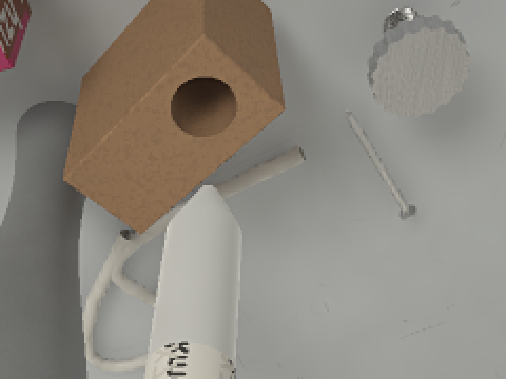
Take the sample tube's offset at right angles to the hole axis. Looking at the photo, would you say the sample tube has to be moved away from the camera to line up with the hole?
Yes

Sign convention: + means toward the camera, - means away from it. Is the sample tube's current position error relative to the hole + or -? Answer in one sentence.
The error is +.

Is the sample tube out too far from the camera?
No

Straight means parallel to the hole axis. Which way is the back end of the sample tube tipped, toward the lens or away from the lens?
Away from the lens

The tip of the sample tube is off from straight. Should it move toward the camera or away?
away

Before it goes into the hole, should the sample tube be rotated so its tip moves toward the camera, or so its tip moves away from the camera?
It should be rotated so its tip moves away from the camera.

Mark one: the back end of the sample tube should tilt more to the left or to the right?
right
